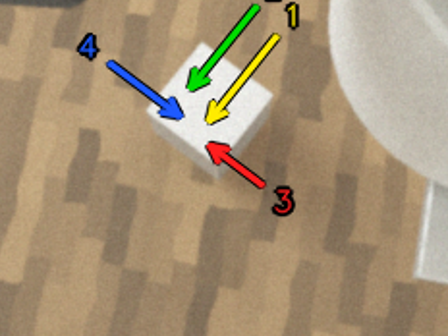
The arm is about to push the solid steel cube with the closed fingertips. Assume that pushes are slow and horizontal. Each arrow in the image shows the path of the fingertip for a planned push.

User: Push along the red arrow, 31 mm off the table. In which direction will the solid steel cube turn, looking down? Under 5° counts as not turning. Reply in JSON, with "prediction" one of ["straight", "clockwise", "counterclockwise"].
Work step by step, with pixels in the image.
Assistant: The push goes from [262, 184] to [210, 146].
In the image, it goes mostly left.
The center of mass is at [210, 114]. Projected to the push's height, it's at [210, 109].
The push's line passes below the center of mass.
Pushing left, below the center of mass, turns it clockwise.
Answer: {"prediction": "clockwise"}
